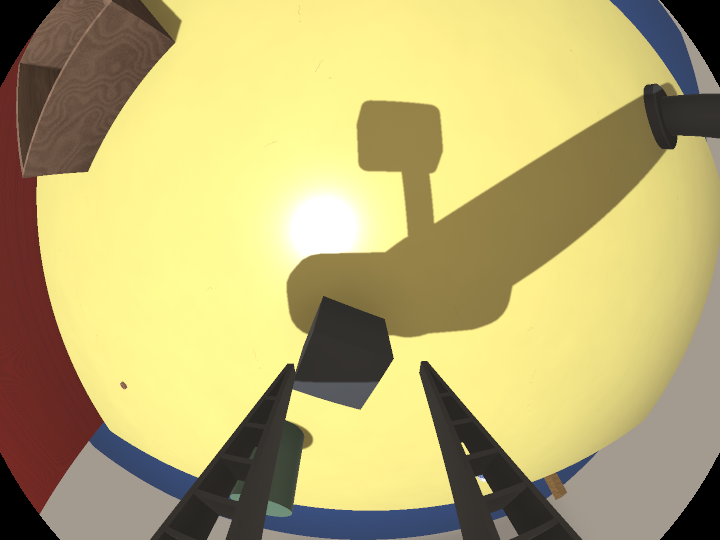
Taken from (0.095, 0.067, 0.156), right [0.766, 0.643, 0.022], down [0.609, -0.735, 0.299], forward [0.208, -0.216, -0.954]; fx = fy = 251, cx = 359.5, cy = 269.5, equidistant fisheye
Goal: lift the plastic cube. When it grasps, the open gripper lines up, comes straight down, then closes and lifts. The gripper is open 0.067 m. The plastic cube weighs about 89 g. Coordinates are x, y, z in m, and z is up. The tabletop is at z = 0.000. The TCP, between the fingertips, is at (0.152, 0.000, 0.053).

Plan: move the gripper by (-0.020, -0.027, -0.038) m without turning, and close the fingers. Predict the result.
A finger hits the plastic cube on the way in.
